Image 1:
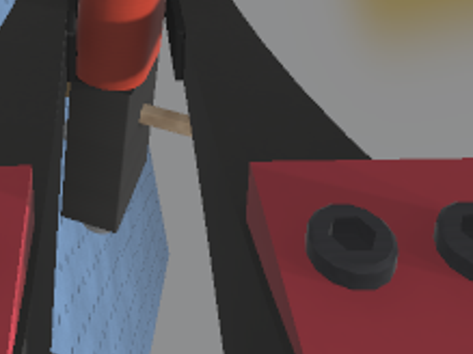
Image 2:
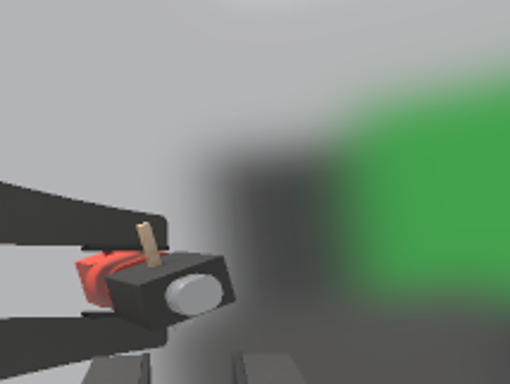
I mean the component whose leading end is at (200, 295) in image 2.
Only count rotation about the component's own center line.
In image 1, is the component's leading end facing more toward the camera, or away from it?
Away
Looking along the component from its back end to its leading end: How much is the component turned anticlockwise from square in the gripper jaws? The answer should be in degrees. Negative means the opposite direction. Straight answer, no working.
-19
